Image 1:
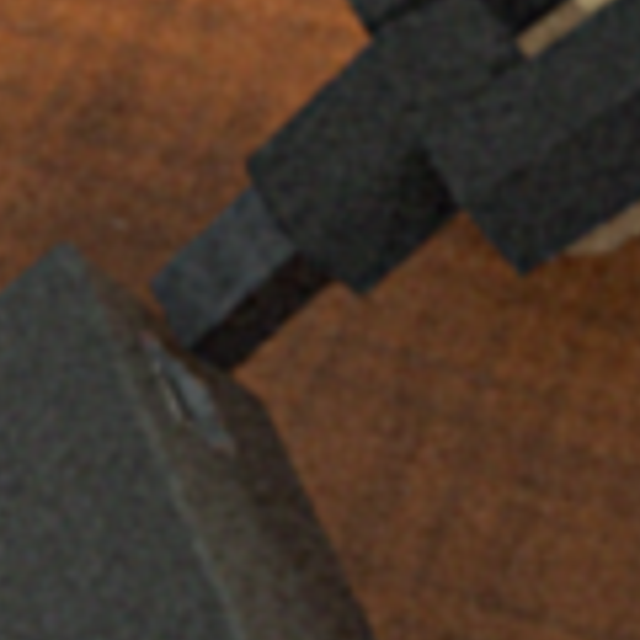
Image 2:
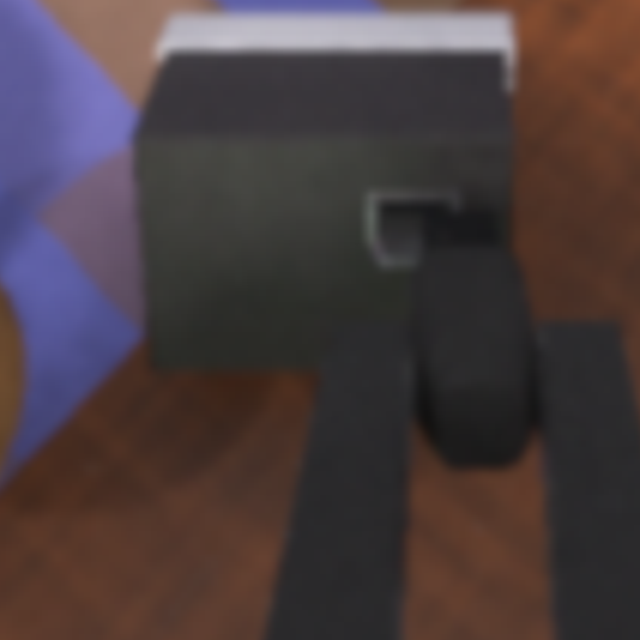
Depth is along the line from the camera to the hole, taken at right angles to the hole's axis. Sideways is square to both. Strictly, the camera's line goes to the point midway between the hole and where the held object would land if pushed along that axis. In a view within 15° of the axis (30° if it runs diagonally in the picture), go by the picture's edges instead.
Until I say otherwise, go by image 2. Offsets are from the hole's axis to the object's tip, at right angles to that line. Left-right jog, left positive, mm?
5.1 mm
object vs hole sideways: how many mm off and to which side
5.1 mm, right
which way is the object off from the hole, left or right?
right
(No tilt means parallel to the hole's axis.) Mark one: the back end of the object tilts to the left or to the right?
right
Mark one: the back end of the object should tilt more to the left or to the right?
left
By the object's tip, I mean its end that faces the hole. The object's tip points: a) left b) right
a
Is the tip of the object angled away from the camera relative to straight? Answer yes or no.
yes
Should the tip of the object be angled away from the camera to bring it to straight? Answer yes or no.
no
